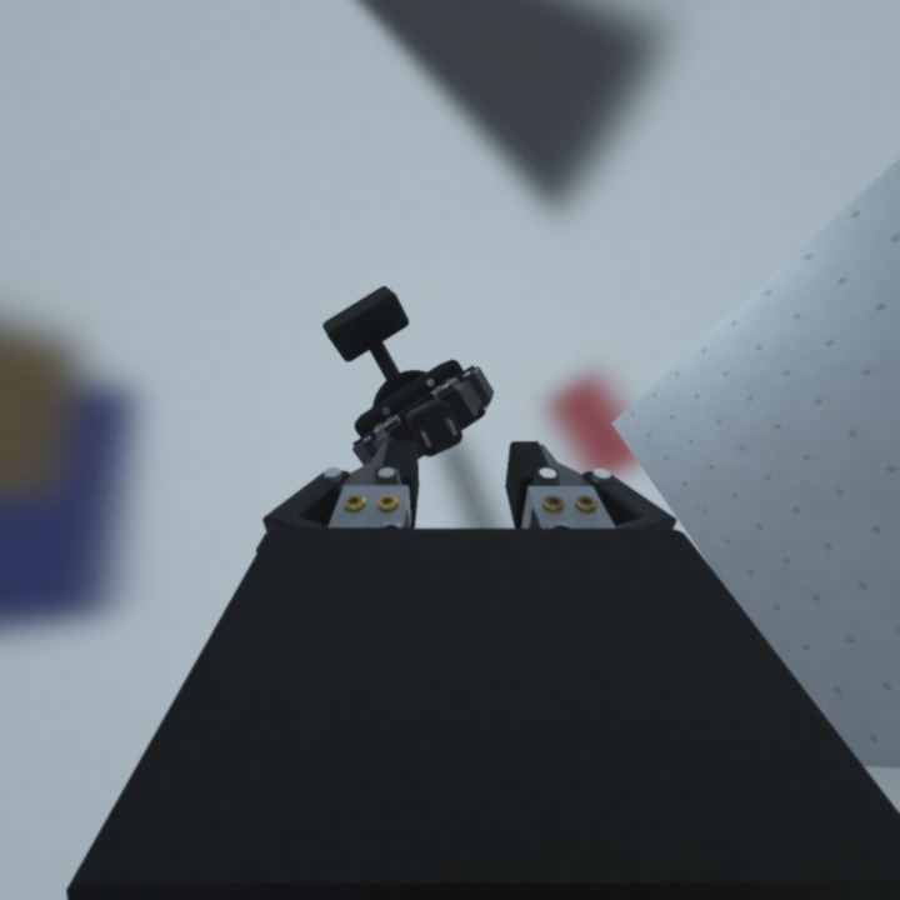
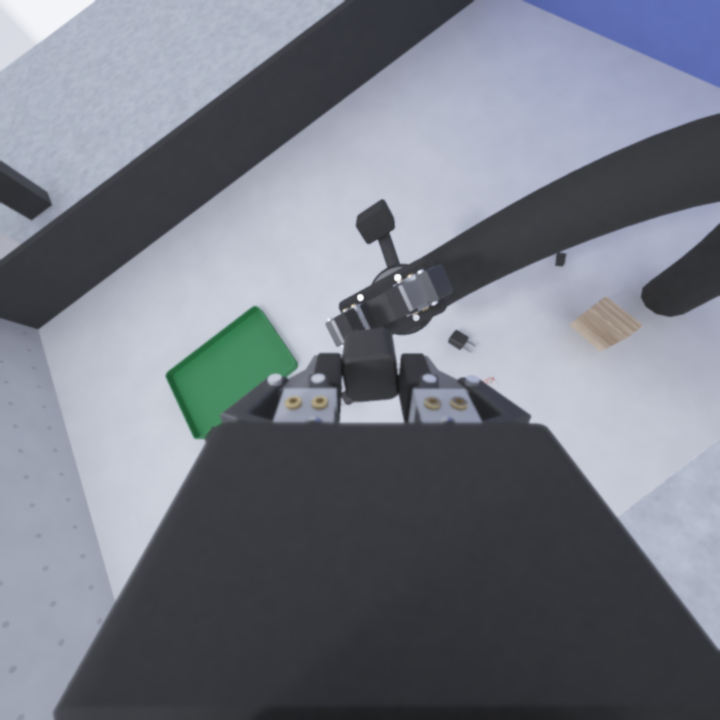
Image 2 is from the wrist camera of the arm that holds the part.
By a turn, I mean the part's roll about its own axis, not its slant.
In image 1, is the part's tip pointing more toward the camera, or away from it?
Toward
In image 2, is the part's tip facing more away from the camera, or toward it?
Away
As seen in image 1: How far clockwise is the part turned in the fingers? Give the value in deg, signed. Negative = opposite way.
8
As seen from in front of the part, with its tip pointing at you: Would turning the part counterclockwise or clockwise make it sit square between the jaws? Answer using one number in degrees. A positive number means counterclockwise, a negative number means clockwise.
8
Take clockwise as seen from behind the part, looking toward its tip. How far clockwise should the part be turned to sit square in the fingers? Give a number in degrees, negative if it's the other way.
8
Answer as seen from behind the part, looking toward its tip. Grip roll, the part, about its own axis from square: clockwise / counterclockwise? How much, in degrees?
8° counterclockwise
